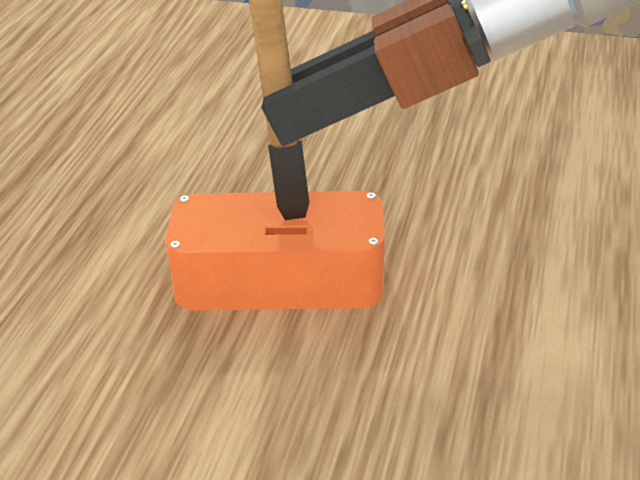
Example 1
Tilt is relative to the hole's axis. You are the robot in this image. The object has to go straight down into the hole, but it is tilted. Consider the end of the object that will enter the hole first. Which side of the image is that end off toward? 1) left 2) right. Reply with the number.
2
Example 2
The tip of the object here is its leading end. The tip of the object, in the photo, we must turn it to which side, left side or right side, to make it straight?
left
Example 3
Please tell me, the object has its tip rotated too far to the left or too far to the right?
Too far to the right.
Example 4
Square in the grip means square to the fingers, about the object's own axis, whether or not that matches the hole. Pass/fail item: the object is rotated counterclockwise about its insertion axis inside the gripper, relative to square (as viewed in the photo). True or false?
True
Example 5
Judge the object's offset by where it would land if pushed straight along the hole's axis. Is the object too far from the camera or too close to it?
Too far from the camera, by 7.8 mm.
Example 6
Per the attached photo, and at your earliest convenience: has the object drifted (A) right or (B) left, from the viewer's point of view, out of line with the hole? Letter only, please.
A
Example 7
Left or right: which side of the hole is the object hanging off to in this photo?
right
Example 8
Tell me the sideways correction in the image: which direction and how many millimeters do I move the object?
Left, 4.7 mm
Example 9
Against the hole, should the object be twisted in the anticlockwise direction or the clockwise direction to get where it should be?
clockwise
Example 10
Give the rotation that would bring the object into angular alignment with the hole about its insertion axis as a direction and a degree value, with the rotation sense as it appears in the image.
clockwise 5 deg
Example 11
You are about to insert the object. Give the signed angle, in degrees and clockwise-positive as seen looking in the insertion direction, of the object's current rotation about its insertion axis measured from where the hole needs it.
-5°
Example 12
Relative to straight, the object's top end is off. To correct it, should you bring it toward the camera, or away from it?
toward
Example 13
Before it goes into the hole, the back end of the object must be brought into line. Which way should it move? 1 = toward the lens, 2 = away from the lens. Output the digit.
1
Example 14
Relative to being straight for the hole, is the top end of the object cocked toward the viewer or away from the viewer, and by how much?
Away from the viewer, 12°
